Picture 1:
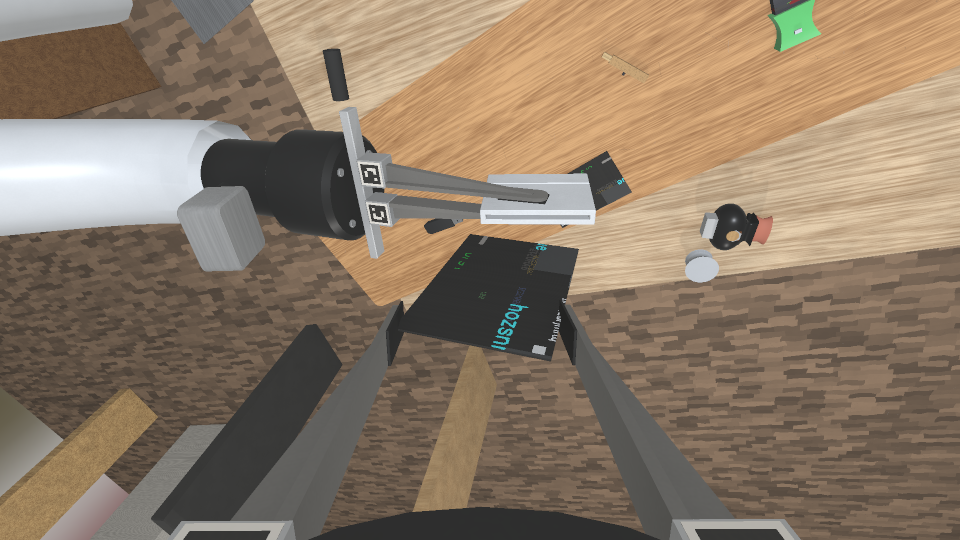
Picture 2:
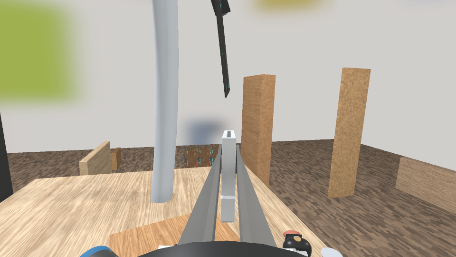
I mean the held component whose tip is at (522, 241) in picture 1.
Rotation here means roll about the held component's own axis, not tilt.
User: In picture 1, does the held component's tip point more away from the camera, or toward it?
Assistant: Away

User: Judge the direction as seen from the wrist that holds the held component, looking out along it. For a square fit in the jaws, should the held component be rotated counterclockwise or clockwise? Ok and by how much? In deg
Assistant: 1.5° counterclockwise
